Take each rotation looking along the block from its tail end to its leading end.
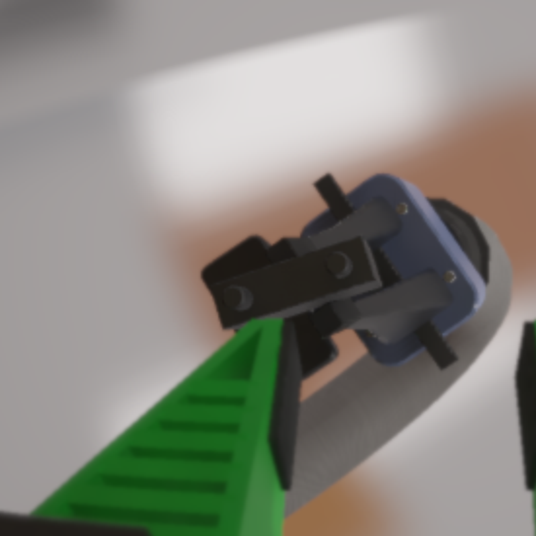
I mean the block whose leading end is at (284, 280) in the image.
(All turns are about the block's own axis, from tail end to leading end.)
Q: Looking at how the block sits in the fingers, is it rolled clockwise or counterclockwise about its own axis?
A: Counterclockwise

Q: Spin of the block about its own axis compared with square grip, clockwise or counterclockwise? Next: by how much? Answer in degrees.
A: Counterclockwise, 16 degrees
